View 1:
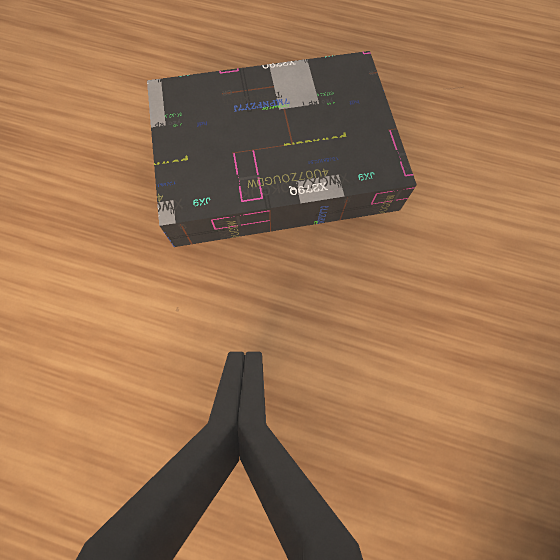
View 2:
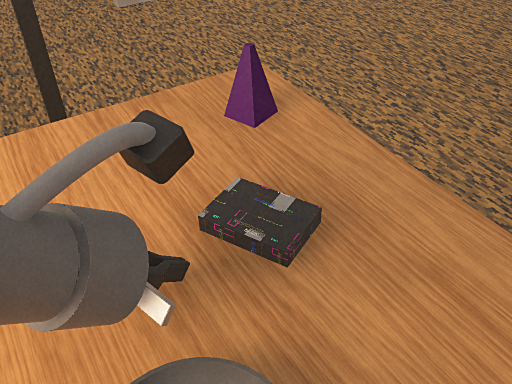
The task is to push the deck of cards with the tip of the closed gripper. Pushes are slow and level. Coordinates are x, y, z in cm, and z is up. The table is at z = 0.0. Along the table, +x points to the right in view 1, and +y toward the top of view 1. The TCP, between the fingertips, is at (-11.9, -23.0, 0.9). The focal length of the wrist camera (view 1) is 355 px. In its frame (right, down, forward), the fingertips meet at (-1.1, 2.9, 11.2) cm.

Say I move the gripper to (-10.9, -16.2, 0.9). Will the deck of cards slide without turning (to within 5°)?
Yes.
